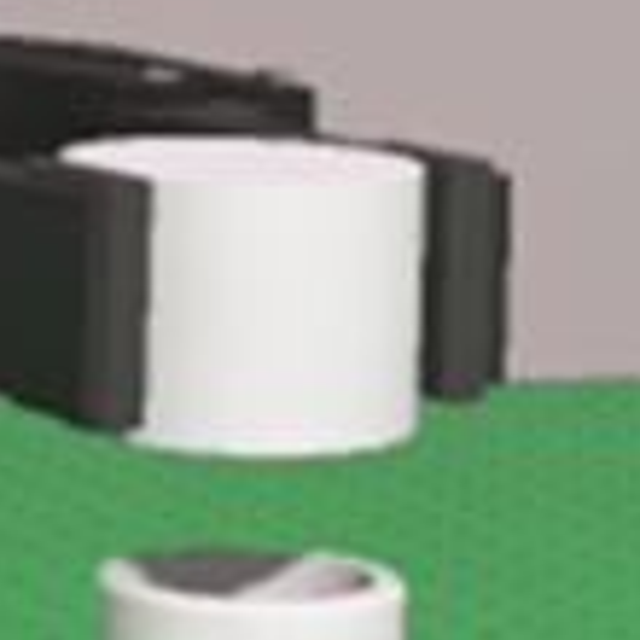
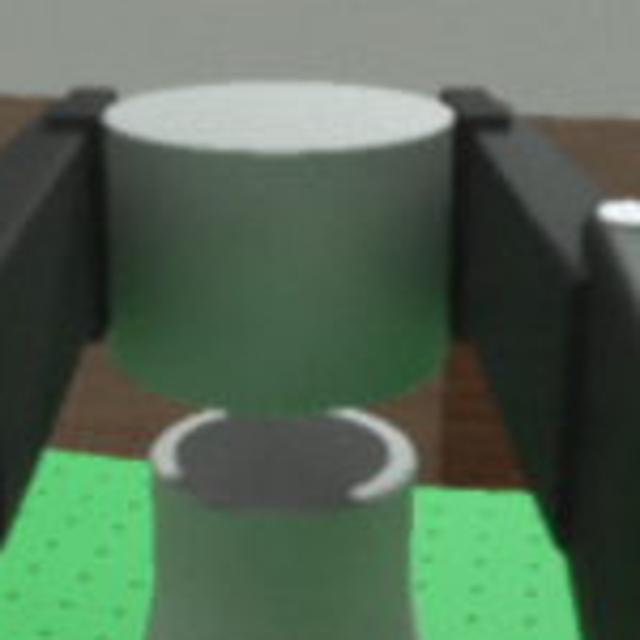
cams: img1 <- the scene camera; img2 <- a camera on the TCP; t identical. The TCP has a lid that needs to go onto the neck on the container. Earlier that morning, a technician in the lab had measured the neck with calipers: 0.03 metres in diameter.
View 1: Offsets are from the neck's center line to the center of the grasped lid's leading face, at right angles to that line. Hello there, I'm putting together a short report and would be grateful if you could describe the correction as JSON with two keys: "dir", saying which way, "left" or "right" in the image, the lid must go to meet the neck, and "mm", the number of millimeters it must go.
{"dir": "right", "mm": 2}
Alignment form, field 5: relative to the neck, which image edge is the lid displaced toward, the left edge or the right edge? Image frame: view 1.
Left edge
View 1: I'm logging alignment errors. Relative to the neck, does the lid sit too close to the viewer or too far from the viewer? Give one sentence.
It sits too far from the viewer.
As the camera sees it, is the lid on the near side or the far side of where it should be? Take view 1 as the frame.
the far side
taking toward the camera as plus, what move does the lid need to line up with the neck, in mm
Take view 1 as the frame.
+4 mm
